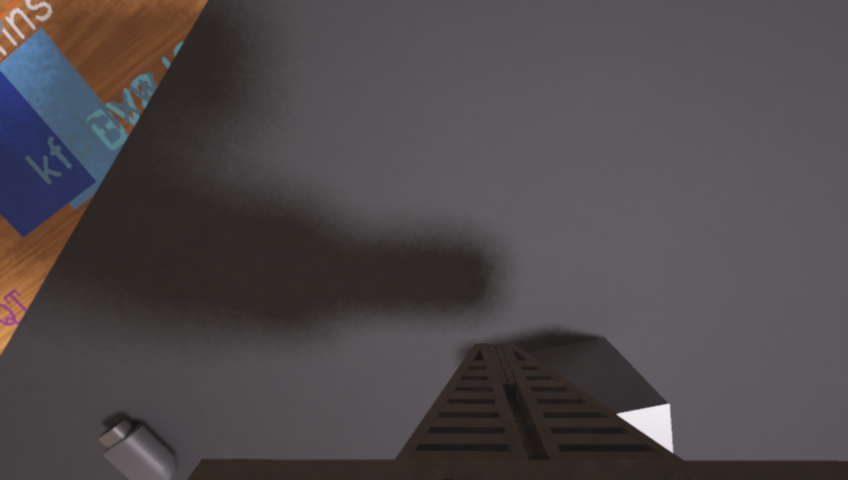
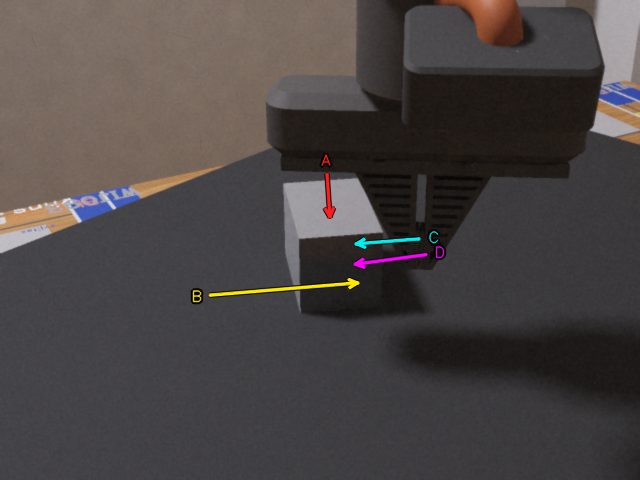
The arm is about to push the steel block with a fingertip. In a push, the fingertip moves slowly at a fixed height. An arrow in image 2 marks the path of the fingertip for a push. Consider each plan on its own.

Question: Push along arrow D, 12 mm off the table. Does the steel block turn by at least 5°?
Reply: Yes

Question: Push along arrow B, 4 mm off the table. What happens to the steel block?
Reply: It slides, and turns counterclockwise by about 60° (seen from above).
